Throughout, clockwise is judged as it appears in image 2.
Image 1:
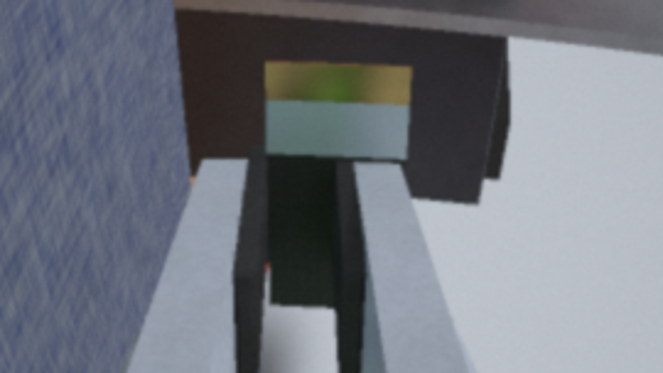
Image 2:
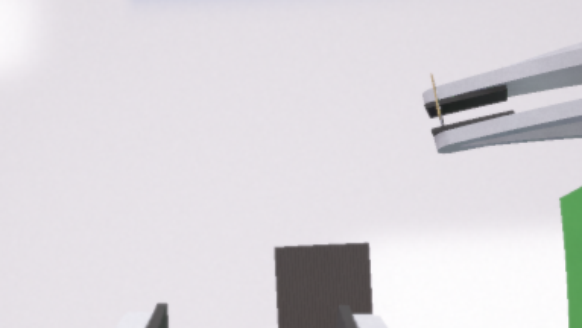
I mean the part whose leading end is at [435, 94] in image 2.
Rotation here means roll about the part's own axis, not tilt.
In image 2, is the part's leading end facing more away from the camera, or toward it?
Toward
